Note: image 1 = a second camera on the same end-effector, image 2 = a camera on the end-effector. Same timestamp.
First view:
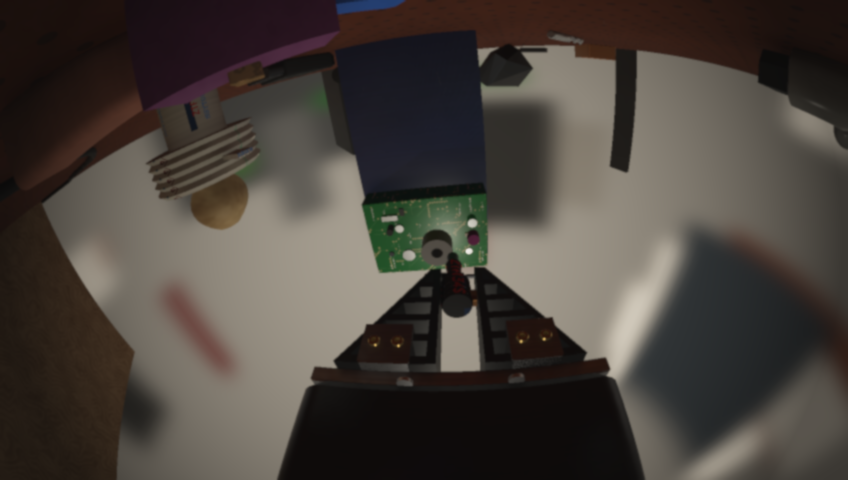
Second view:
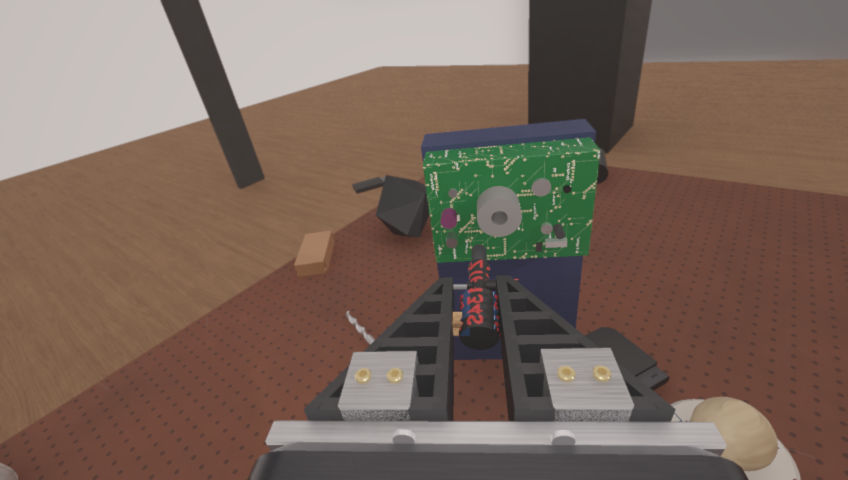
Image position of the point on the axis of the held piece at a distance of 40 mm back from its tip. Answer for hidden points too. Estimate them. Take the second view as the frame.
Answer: (479, 330)
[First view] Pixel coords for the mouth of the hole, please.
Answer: (437, 253)
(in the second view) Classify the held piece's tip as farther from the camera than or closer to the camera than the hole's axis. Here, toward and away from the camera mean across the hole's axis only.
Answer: farther
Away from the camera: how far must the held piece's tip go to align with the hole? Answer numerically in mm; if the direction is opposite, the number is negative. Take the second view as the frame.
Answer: -6
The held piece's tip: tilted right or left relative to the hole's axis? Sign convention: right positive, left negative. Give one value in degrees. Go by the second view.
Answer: 1.4
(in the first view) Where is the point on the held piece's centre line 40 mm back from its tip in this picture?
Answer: (456, 302)
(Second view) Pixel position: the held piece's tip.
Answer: (478, 248)
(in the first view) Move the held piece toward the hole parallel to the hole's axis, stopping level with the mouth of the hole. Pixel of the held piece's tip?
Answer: (451, 242)
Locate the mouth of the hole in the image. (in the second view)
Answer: (499, 218)
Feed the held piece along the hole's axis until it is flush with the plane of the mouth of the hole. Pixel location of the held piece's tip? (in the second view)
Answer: (478, 232)
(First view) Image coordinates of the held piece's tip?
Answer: (452, 255)
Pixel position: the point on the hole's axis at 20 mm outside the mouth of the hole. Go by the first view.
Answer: (436, 275)
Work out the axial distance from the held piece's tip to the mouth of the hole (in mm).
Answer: 12 mm
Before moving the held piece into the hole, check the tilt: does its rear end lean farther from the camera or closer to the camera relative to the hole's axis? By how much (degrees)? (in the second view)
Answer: farther, 7.4°
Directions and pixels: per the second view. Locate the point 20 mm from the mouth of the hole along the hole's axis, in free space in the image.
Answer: (502, 244)
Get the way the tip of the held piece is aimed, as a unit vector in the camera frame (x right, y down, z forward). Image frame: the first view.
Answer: [0.04, -0.43, 0.90]
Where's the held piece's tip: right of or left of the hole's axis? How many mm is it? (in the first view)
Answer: right, 9 mm
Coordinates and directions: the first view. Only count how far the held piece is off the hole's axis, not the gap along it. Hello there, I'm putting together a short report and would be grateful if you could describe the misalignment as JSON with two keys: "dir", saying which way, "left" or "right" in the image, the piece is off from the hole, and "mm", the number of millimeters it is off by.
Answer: {"dir": "right", "mm": 9}
